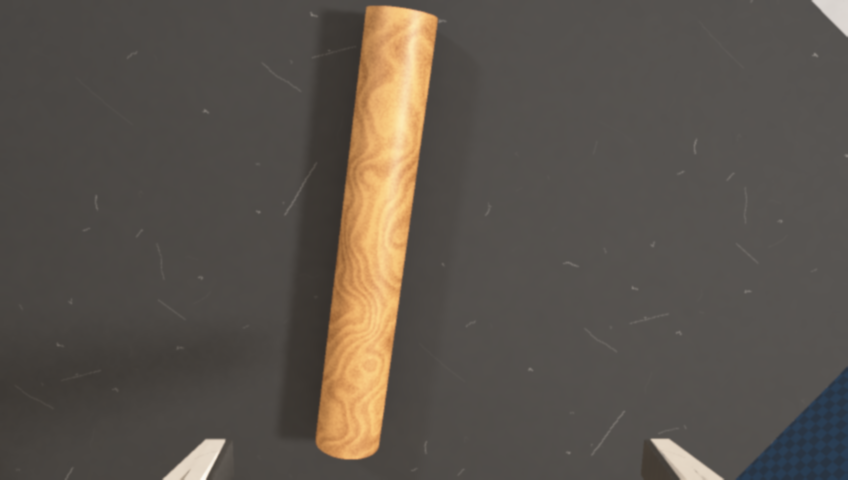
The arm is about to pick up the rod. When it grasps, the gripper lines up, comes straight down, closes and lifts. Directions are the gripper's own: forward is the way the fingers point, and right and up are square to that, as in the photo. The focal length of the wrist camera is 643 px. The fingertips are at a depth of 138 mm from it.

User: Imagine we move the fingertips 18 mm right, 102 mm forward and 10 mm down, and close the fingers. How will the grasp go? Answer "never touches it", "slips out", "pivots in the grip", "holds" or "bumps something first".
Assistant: bumps something first

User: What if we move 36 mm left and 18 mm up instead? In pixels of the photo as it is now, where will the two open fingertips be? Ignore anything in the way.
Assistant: (53, 377) and (481, 379)

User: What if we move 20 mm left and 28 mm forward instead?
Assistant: (182, 399) and (527, 400)

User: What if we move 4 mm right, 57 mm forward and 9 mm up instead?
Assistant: (293, 326) and (586, 328)

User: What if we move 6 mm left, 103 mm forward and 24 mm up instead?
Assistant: (284, 243) and (526, 246)
